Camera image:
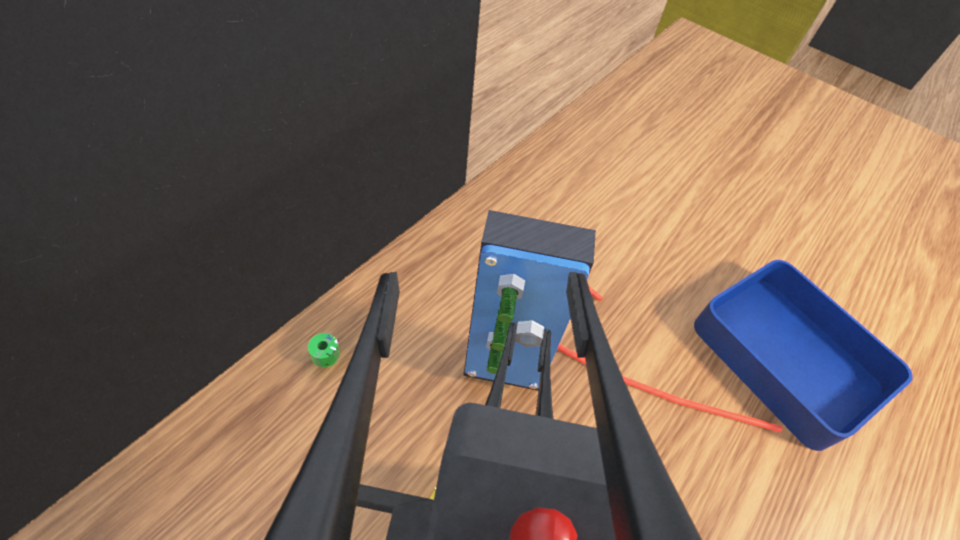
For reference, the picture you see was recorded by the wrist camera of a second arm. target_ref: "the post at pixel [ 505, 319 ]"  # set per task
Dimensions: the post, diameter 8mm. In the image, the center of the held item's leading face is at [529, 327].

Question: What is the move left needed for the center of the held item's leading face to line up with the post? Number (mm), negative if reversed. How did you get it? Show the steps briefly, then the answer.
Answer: Leading end at [529, 327], post at [505, 319]
Gap along the axis ≈ 1.4 mm
Pushed straight on, it lands at [530, 325]
Its miss has a component of 25.7 px right
Scale that way ≈ 2.05 px/mm
Offset = 25.7 / 2.05 = 12.5 mm
Answer: 12.5
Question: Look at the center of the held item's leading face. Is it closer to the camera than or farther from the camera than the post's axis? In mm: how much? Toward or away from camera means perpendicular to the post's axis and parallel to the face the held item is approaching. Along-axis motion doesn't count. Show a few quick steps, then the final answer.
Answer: Leading end at [529, 327], post at [505, 319]
Gap along the axis ≈ 1.4 mm
Pushed straight on, it lands at [530, 325]
Its miss has a component of 2.0 px farther from the camera
Scale that way ≈ 1.07 px/mm
Offset = 2.0 / 1.07 = 1.9 mm
Answer: 1.9 mm farther
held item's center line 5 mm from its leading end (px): [528, 336]
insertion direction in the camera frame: [0.17, -0.79, 0.59]
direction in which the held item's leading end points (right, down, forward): [0.17, -0.79, 0.59]
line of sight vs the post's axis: 58 degrees
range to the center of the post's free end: 25.8 cm
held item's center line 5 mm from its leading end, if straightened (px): [528, 336]
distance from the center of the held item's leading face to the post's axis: 12.7 mm
